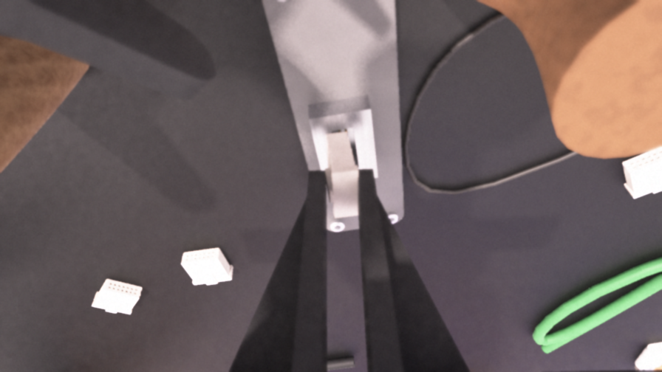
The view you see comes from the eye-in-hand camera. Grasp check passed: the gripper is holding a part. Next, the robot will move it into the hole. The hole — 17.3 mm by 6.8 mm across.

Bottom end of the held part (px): [337, 153]
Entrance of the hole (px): [345, 150]
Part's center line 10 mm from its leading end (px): [341, 176]
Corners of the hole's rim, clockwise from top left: [330, 131], [353, 127], [359, 168], [339, 171]
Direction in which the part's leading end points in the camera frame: [-0.13, -0.71, 0.69]
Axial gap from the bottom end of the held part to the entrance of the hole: 2.2 mm
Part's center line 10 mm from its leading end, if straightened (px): [339, 176]
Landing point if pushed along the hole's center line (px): [336, 149]

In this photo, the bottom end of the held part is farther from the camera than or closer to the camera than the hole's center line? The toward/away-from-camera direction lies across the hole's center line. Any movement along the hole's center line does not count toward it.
Closer

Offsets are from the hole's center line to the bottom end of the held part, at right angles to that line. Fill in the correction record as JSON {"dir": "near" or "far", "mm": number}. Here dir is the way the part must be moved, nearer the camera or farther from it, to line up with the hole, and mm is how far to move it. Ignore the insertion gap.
{"dir": "far", "mm": 1.1}

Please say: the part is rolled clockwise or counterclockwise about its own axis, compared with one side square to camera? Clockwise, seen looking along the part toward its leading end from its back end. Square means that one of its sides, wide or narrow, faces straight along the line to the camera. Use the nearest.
Clockwise

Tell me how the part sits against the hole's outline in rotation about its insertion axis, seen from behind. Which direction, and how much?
Clockwise, 7 degrees

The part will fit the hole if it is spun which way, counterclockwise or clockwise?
counterclockwise

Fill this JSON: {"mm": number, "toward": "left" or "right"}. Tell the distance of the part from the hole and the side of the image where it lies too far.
{"mm": 2.8, "toward": "left"}

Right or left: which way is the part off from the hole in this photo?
It's off to the left.

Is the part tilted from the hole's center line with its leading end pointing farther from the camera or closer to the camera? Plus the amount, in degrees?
0°

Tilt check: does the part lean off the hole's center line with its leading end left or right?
Left

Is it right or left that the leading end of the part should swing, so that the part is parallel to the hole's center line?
Right
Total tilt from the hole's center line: 4°
